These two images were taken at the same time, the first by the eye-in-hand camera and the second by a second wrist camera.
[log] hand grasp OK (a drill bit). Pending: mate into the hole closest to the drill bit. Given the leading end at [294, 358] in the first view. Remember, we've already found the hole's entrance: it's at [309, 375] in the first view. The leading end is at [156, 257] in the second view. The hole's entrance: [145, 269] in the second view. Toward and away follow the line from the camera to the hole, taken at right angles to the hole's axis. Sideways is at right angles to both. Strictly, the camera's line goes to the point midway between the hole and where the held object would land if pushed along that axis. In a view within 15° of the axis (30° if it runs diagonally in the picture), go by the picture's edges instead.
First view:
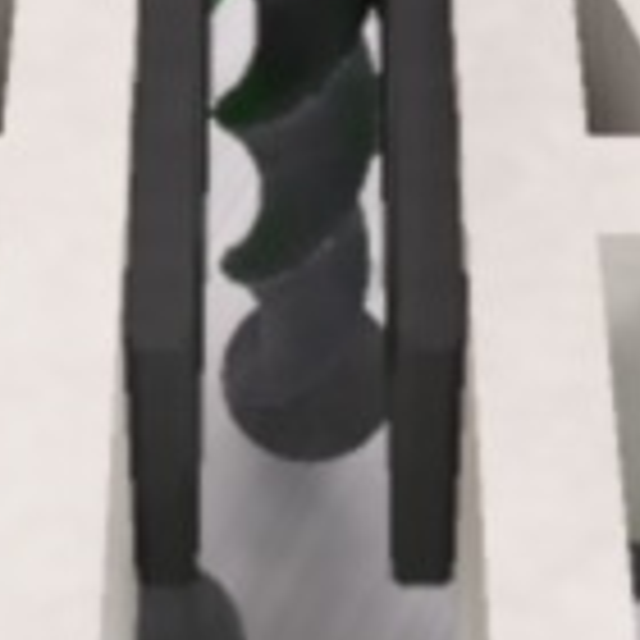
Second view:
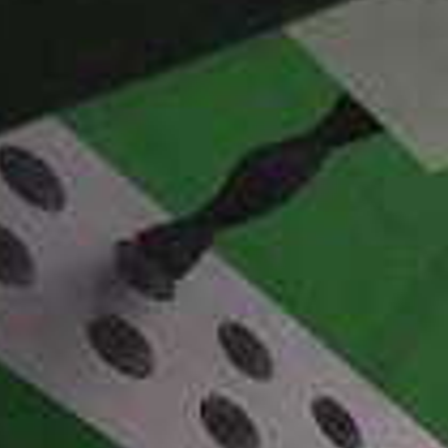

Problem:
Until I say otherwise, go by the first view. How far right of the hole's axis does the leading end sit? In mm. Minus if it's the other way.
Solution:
-1
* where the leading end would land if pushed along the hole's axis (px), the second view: [145, 265]
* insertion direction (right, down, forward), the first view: [0.00, 0.49, 0.87]
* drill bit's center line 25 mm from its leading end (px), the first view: [294, 68]
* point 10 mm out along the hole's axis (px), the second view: [233, 206]
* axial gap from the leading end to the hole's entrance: 1 mm
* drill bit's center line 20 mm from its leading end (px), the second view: [336, 127]
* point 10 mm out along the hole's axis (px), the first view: [311, 275]
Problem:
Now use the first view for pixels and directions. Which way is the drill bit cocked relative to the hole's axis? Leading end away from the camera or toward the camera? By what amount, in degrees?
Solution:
0 deg
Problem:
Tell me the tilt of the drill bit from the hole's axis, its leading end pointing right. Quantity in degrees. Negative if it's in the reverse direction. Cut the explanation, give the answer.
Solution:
0
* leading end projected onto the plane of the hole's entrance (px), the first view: [294, 370]
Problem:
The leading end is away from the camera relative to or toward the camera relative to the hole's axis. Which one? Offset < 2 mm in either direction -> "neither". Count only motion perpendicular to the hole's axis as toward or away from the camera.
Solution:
neither
